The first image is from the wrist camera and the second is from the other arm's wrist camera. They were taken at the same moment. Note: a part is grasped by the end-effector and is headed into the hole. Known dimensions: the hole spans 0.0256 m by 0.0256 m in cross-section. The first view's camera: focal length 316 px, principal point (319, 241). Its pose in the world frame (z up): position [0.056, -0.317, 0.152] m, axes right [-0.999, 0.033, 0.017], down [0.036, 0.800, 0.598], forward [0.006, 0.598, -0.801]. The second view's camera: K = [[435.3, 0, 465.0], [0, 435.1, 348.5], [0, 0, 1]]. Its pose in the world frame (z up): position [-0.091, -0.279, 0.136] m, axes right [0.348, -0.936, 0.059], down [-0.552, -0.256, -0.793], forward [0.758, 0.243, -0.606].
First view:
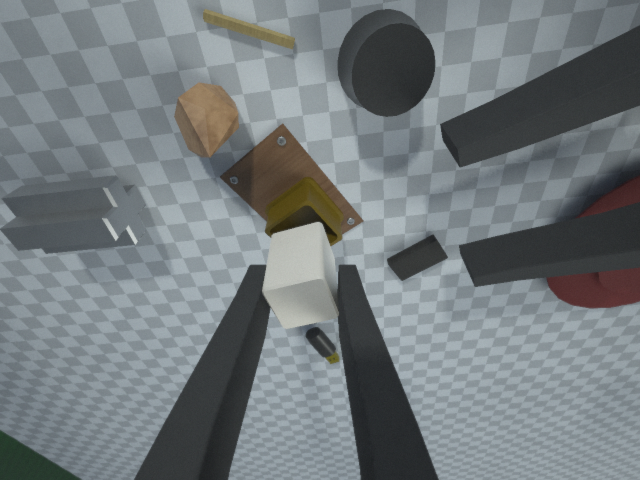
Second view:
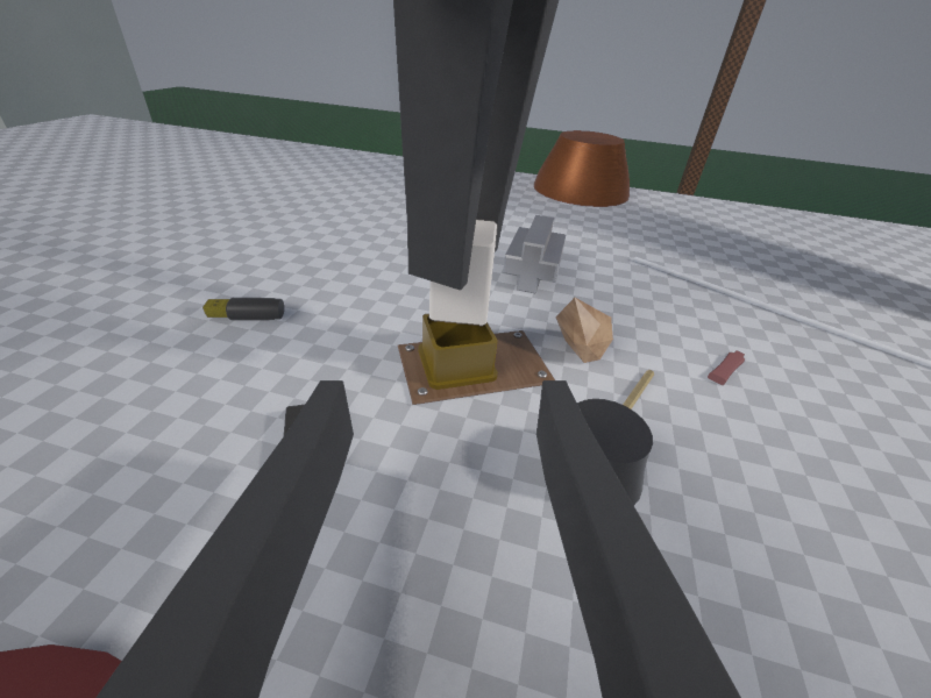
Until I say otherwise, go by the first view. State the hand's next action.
Turn the part 21° counterclockwise, as seen from its rear end. Then guide it straight in.

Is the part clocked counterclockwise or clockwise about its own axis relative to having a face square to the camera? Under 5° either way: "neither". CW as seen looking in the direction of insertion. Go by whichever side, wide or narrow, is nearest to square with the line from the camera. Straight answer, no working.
Counterclockwise

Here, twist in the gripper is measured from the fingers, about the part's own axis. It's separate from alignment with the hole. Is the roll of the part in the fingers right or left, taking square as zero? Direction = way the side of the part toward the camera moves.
Left
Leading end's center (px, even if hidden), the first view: (303, 247)
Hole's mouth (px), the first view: (304, 234)
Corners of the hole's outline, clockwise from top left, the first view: (267, 231), (307, 203), (339, 237), (300, 262)
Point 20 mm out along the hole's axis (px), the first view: (303, 260)
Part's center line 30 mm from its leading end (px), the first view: (302, 293)
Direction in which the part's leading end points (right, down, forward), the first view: [-0.02, -0.60, 0.80]
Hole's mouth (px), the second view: (458, 327)
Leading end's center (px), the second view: (460, 308)
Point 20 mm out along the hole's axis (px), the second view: (461, 289)
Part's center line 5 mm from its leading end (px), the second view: (460, 298)
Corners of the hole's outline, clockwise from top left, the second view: (425, 315), (477, 310), (494, 341), (437, 347)
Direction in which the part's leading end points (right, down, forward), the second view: [-0.06, 0.79, 0.61]
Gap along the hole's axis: 11 mm
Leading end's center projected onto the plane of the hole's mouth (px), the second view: (459, 328)
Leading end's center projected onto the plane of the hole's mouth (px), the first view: (304, 234)
